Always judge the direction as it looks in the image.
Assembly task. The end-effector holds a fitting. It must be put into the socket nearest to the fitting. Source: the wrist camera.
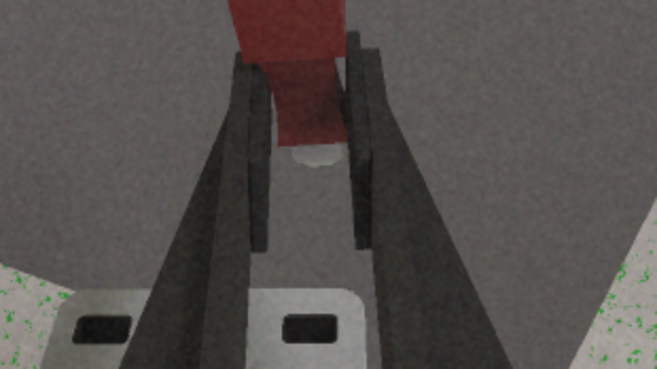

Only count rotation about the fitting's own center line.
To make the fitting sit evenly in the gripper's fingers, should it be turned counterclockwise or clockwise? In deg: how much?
1.0° counterclockwise
